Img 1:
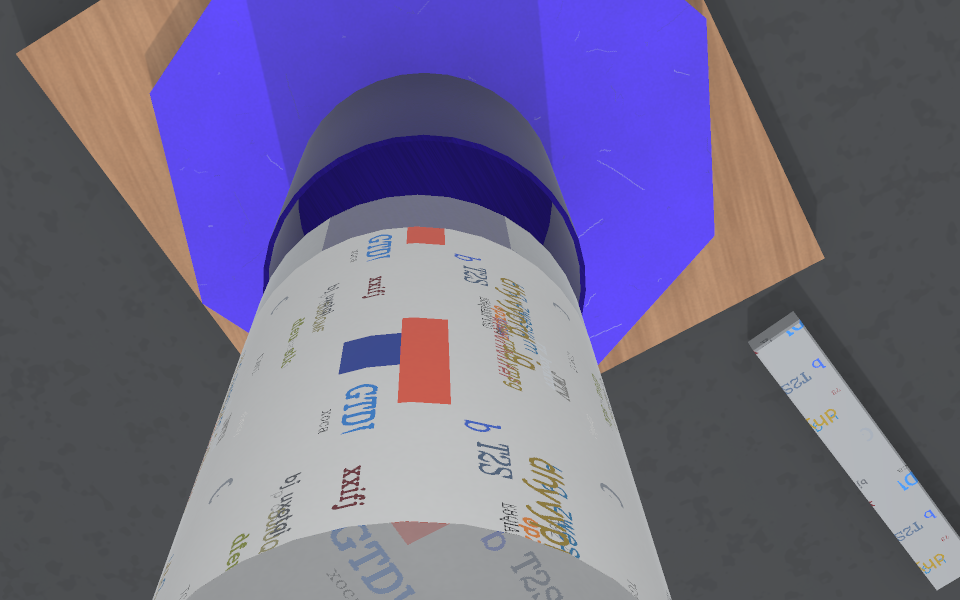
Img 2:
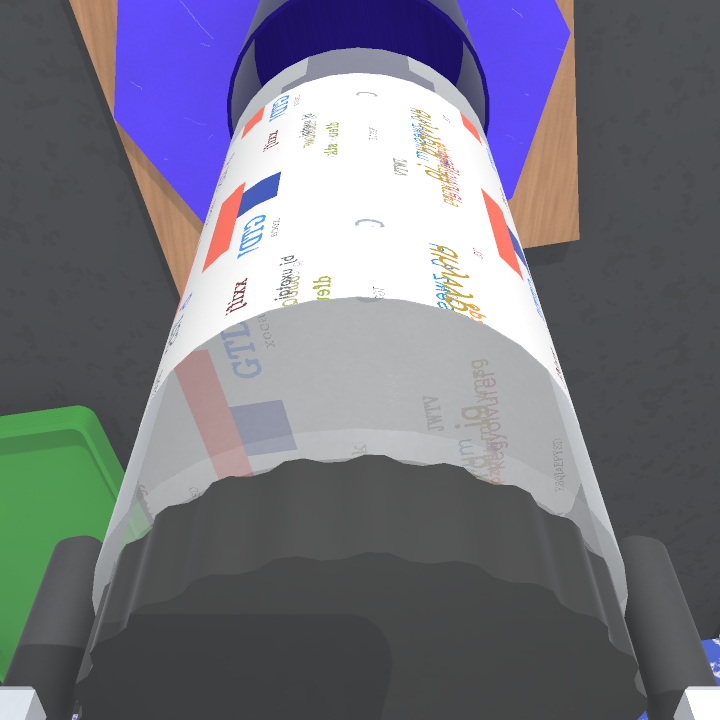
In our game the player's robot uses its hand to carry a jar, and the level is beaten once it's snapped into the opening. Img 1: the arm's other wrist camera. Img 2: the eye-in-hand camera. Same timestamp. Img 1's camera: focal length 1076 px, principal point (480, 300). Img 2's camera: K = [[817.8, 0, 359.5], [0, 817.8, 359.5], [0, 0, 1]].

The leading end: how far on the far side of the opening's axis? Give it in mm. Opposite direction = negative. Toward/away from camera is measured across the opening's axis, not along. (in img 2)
2
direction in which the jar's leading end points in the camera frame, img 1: [-0.04, -0.40, 0.92]
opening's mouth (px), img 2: (358, 121)
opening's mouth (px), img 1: (425, 292)
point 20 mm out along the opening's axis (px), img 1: (425, 330)
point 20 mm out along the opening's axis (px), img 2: (358, 150)
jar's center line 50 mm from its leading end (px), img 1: (417, 491)
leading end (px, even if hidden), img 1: (420, 347)
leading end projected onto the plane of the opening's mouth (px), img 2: (359, 129)
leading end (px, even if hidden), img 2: (359, 178)
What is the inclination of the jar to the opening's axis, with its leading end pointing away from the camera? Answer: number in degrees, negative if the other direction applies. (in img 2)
0
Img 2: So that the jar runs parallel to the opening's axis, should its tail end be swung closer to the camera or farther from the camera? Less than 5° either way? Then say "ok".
ok
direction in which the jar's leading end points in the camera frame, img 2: [0.00, -0.60, 0.80]
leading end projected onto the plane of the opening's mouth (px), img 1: (421, 284)
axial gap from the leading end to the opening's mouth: 32 mm
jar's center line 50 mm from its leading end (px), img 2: (359, 287)
